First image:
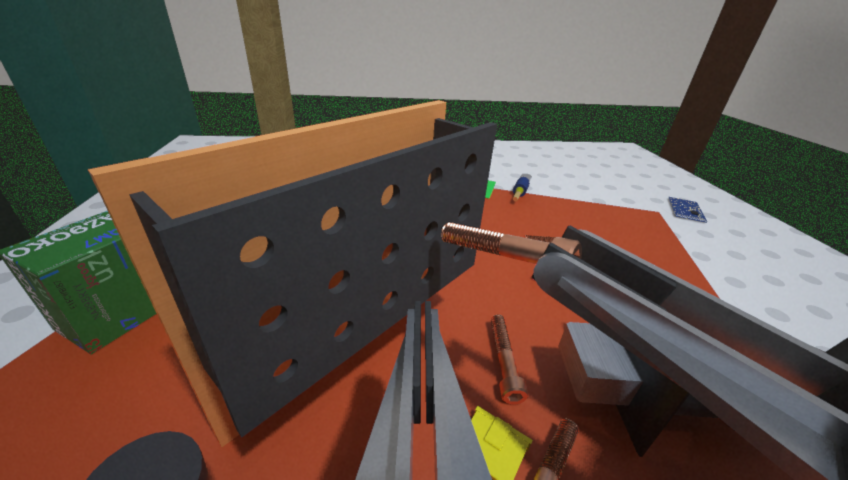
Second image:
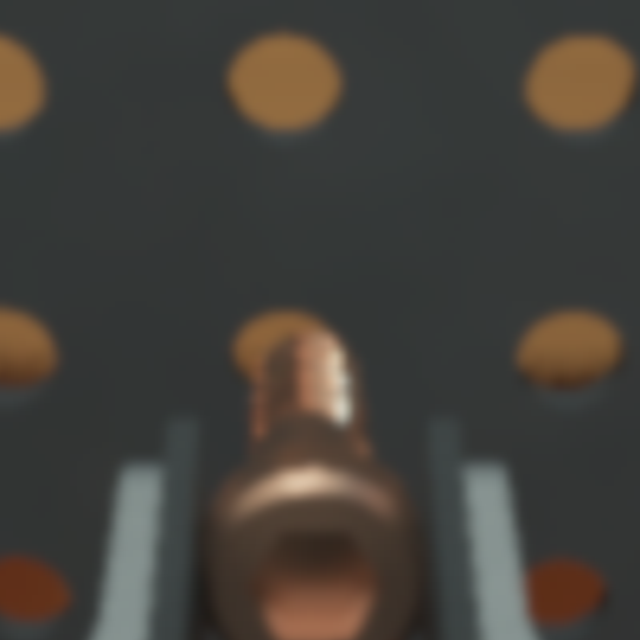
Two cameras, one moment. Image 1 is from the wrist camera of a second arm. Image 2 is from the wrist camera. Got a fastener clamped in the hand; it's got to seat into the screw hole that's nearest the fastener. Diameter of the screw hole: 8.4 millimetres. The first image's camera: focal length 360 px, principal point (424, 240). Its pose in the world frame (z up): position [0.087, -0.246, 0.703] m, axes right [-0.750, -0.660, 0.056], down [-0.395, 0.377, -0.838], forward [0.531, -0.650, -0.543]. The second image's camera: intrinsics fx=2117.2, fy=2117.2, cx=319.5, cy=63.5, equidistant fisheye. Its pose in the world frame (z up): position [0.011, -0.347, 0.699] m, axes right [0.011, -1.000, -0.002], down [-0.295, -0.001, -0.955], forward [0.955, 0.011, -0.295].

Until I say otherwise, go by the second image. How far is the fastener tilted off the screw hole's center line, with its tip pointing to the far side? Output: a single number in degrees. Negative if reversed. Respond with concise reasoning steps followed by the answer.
If it were straight, the fastener would be seen about 26° from end-on
It's seen about 13° from end-on
Its tail end leans 26 - 13 = 13° to the near side, so its tip points to the far side
Final answer: 13
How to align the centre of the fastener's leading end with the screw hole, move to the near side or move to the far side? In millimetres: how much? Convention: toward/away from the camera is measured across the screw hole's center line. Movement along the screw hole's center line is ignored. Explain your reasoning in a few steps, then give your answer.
The second image: tip at (307, 380), screw hole at (286, 362)
The first image: tip at (446, 232), screw hole at (431, 230)
Let g be the gap along the axis, d the offset away from the second image's camera, and s the offset to the right in the second image
s ≈ 1.7 mm
In the second image it looks 1.3 mm out along the axis: 0.43 g + 0.9 d - 0.01 s = 1.3
In the first image it looks 5.7 mm out along the axis: 0.85 g + 0.3 d + 0.43 s = 5.7
Solving: g = 6.4 mm, d = -1.6 mm
Final answer: far side, 1.6 mm
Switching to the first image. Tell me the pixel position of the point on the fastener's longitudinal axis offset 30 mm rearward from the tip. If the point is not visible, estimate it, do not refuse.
(517, 248)
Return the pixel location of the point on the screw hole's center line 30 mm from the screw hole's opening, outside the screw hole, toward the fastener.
(495, 263)
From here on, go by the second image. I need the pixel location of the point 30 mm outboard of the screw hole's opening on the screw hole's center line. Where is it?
(274, 554)
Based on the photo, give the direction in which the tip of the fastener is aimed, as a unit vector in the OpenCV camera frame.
[-0.01, -0.08, 1.00]
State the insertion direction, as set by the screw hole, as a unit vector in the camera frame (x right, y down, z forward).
[0.01, -0.30, 0.96]
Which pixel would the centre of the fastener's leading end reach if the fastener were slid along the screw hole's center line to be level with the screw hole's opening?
(308, 345)
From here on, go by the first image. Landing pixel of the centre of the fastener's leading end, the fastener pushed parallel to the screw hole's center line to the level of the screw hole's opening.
(434, 226)
